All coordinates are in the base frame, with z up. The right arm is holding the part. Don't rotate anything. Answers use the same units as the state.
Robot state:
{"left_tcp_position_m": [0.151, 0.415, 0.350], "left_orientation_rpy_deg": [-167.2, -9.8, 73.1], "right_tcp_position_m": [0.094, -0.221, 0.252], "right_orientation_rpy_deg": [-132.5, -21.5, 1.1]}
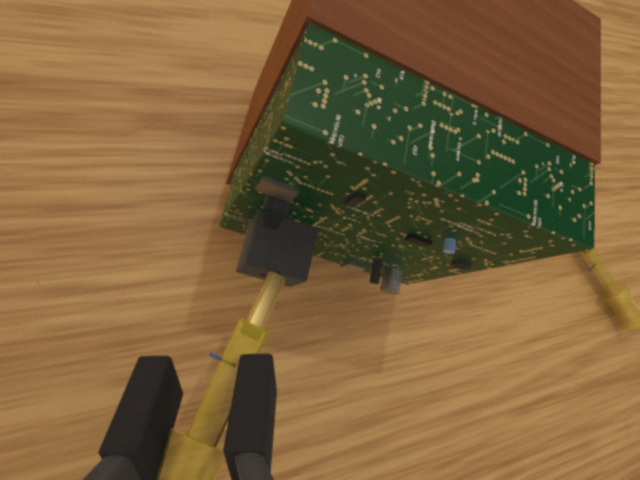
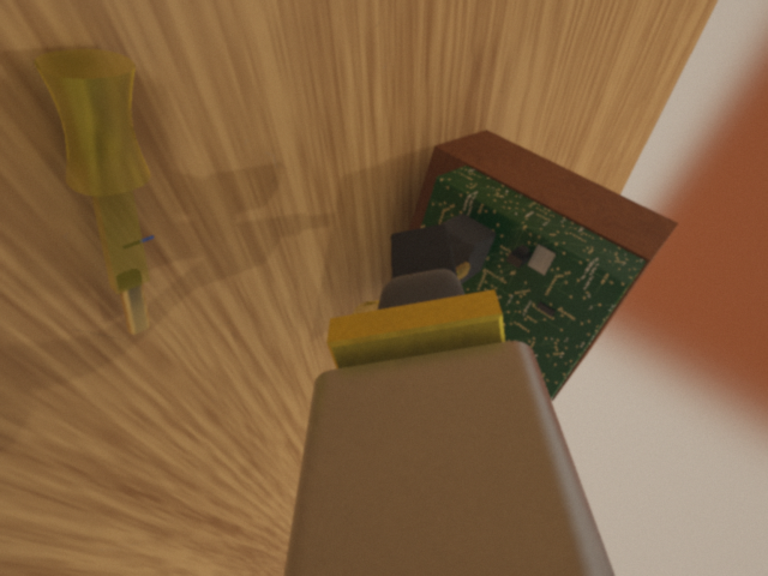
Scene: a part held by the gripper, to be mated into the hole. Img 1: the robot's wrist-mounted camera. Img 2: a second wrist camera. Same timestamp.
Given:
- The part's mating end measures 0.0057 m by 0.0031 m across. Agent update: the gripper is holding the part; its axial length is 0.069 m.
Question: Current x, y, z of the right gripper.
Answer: [0.094, -0.221, 0.252]
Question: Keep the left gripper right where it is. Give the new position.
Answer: [0.151, 0.415, 0.350]
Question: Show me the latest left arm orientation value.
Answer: [-167.2, -9.8, 73.1]
